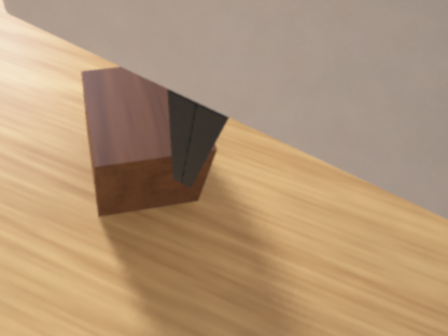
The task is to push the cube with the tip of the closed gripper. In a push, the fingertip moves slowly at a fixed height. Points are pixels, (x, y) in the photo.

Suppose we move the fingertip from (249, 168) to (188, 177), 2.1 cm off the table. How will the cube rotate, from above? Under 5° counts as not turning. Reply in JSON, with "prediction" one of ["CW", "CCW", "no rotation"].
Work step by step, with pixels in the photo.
In the photo, it goes mostly left.
The center of mass is at (141, 138). Projected to the push's height, it's at (141, 145).
The push's line passes below the center of mass.
Pushing left, below the center of mass, turns it clockwise.
Answer: {"prediction": "CW"}
